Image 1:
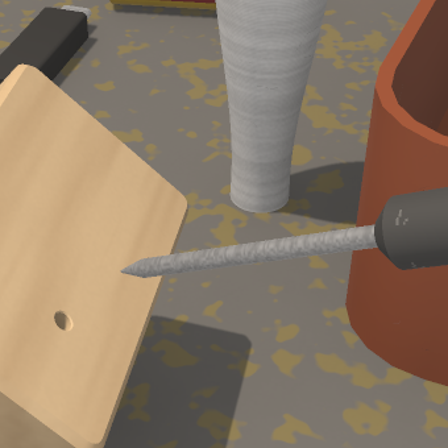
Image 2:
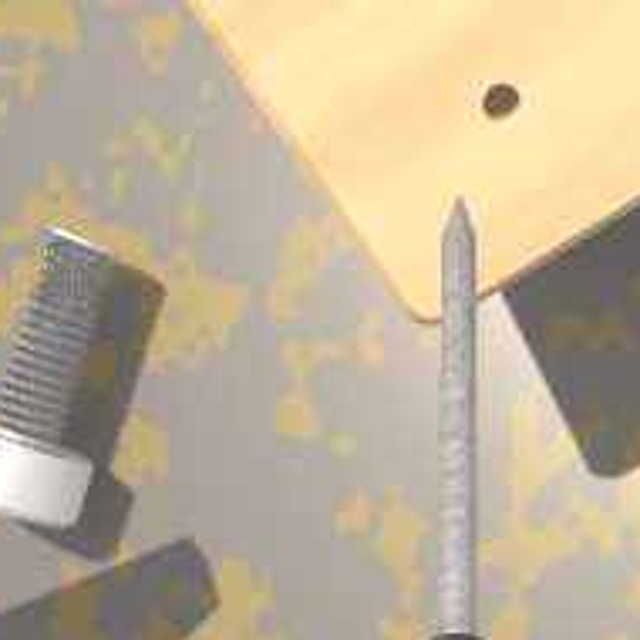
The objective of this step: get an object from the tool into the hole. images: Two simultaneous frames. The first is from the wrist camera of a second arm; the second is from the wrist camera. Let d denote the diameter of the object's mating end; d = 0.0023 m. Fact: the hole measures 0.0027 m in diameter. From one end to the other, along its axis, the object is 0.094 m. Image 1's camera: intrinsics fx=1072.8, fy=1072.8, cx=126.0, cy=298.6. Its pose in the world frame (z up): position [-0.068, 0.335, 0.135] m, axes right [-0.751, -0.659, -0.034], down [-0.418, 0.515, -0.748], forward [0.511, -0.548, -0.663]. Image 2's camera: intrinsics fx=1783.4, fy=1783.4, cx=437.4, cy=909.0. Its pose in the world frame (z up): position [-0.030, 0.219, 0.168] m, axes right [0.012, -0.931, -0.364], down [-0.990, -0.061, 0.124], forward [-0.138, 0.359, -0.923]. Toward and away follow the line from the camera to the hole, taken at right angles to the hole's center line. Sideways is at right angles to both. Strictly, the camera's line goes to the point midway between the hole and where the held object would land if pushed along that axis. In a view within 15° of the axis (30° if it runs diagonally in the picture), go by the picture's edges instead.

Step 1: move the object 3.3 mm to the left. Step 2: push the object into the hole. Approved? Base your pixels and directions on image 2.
No. That move goes the wrong way. Swing the object's back end 23° nearer to the camera, pivoting on its leading end. Move the object 3.3 mm to the right. Then push it straight in.
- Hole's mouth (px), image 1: [63, 320]
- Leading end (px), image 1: [121, 271]
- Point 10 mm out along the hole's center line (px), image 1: [109, 285]
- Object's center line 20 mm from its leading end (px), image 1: [259, 252]
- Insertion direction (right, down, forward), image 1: [-0.62, 0.46, 0.64]
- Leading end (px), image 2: [459, 197]
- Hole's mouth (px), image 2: [502, 105]
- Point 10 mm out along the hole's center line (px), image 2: [505, 159]
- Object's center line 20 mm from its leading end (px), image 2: [458, 444]
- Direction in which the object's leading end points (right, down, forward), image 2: [0.01, -0.92, 0.38]
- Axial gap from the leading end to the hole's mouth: 15.5 mm
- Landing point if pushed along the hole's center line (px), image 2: [457, 109]
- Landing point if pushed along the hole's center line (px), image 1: [48, 328]
